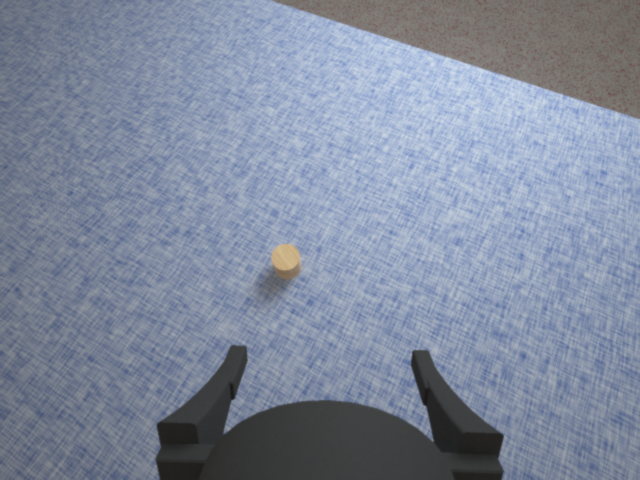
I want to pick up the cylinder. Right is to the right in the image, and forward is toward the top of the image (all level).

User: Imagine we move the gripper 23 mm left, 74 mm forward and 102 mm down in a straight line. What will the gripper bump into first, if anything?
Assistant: Nothing
